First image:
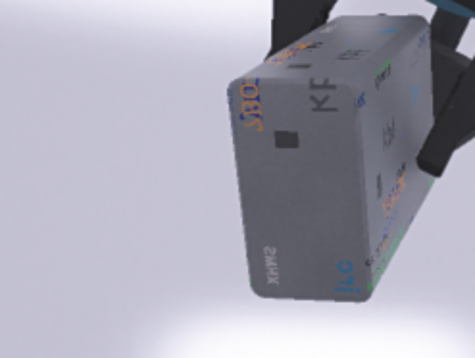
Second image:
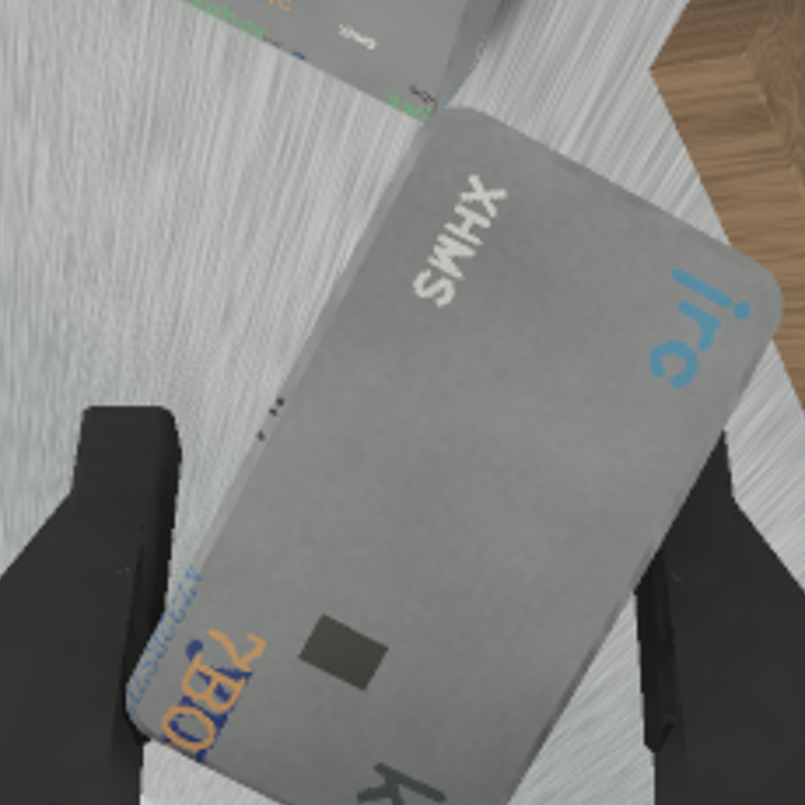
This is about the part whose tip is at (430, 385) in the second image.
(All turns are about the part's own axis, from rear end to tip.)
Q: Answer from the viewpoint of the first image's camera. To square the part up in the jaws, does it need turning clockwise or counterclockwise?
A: Clockwise
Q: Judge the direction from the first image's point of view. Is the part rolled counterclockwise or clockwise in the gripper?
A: Counterclockwise
